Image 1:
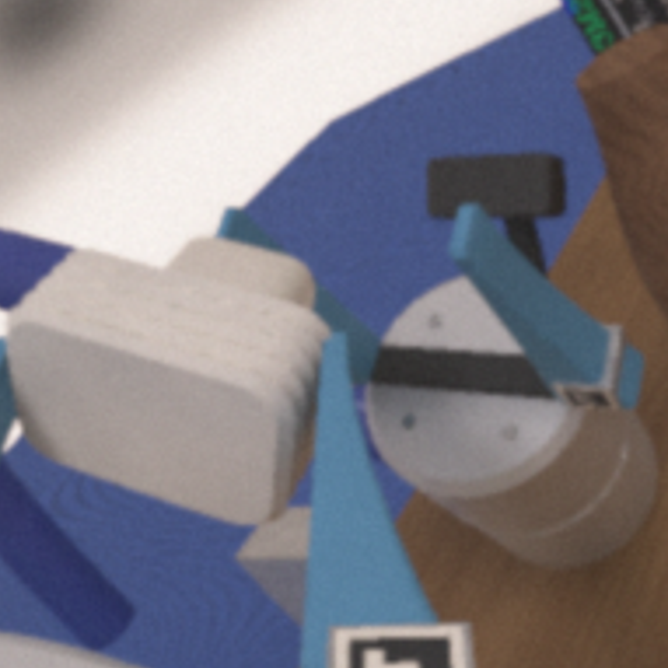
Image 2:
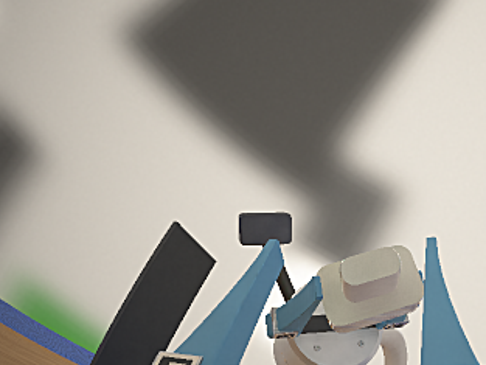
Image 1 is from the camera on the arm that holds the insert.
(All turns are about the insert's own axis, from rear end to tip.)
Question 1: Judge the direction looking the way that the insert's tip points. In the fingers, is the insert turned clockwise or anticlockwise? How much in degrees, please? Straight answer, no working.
clockwise, 8°

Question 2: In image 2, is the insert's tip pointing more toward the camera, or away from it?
toward

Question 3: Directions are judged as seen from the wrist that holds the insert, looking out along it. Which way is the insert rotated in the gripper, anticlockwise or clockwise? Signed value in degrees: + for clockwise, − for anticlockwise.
+8
